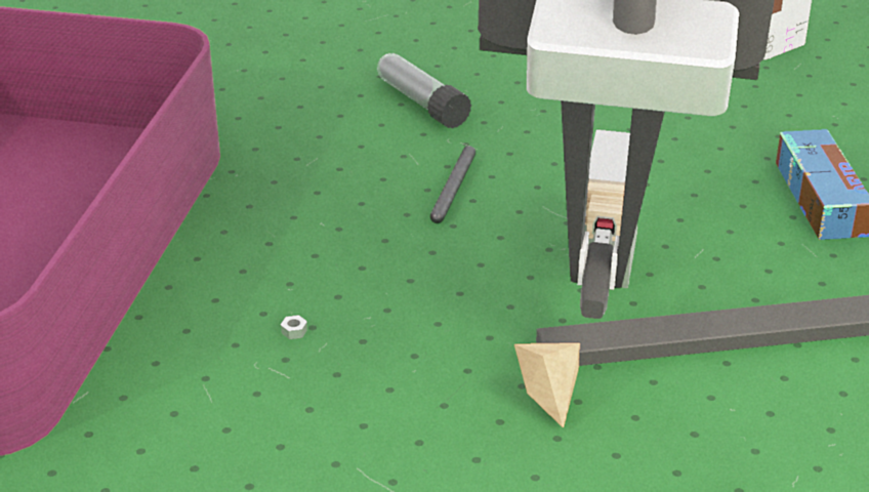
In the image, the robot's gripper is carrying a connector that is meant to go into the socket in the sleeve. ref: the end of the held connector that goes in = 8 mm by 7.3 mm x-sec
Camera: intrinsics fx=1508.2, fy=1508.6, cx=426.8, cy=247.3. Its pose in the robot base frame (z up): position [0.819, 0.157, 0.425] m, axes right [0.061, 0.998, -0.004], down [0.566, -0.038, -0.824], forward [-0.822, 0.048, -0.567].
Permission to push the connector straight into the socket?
Yes. It's lined up and straight, so guide it straight in.
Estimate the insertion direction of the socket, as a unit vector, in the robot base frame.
[-0.96, 0.26, 0.00]
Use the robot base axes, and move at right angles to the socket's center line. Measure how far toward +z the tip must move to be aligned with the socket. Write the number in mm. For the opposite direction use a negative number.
+0.1
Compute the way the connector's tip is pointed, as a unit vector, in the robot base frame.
[-0.97, 0.23, 0.00]
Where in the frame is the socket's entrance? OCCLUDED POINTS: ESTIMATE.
[604, 226]
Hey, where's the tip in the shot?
[602, 236]
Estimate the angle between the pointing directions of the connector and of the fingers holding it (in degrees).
89 degrees
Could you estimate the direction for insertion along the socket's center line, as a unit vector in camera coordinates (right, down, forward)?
[0.20, -0.56, 0.81]
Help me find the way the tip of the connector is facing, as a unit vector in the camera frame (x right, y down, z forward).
[0.17, -0.56, 0.81]
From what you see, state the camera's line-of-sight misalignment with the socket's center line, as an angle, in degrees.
34 degrees
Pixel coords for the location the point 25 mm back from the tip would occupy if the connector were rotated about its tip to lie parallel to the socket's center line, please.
[596, 270]
